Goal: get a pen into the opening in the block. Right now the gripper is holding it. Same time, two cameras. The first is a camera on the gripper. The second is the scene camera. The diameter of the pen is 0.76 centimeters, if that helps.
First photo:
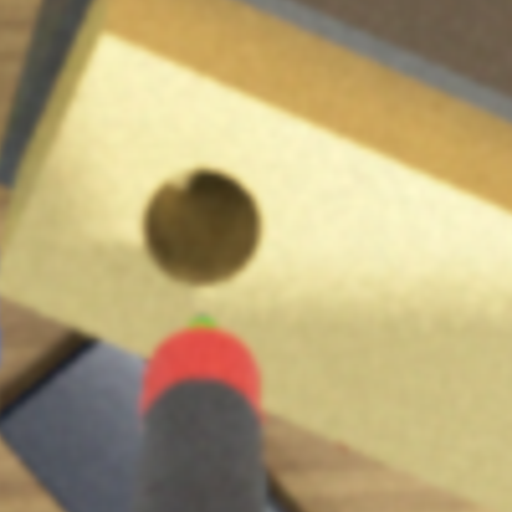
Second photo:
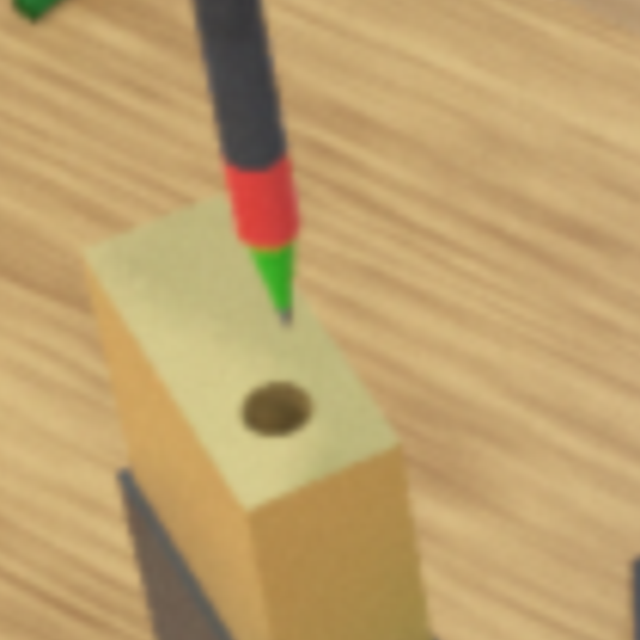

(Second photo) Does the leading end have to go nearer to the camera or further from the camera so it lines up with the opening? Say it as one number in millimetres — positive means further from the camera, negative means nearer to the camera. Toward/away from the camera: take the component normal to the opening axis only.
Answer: -2.8

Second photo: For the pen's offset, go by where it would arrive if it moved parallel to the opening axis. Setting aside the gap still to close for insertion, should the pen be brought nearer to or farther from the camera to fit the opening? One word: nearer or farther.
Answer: nearer

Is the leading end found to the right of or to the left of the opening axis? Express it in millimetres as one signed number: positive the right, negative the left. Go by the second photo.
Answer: +3.0

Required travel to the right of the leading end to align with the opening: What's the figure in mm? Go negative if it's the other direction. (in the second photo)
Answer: -3.0
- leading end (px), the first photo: (203, 318)
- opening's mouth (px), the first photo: (202, 227)
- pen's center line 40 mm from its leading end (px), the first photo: (200, 482)
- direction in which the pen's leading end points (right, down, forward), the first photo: [0.03, -0.26, 0.96]
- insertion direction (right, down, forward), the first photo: [0.02, -0.27, 0.96]
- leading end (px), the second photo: (287, 328)
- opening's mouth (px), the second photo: (276, 409)
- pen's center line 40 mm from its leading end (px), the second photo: (242, 84)
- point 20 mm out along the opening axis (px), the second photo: (255, 295)
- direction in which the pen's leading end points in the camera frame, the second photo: [-0.03, 0.57, 0.82]
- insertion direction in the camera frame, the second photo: [-0.03, 0.58, 0.82]
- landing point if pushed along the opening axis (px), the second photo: (298, 388)
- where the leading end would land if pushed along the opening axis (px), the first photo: (203, 282)
